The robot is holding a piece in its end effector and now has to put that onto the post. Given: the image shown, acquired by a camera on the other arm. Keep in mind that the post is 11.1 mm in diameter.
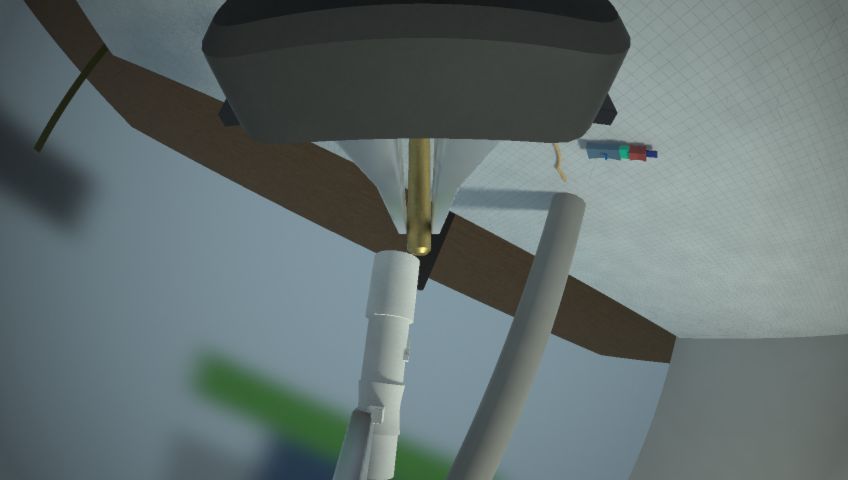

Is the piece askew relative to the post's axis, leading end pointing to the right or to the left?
right
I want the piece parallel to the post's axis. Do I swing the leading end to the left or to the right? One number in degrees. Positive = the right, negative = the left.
-6
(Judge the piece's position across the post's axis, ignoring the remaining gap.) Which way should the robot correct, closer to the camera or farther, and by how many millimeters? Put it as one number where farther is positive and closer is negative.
+23.8 mm
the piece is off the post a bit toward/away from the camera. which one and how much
toward, 23.8 mm
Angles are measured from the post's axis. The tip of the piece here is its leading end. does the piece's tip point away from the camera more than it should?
yes
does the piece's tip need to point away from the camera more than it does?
no
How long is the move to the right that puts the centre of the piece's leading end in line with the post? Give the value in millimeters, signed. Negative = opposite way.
9.3
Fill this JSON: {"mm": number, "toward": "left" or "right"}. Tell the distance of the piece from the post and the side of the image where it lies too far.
{"mm": 9.3, "toward": "left"}
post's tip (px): [419, 254]
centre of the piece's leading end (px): [397, 259]
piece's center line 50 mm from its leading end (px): [380, 390]
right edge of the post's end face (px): [426, 254]
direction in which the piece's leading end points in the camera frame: [0.09, -0.90, 0.42]
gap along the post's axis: 7.0 mm
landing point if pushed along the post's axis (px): [397, 241]
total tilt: 12°
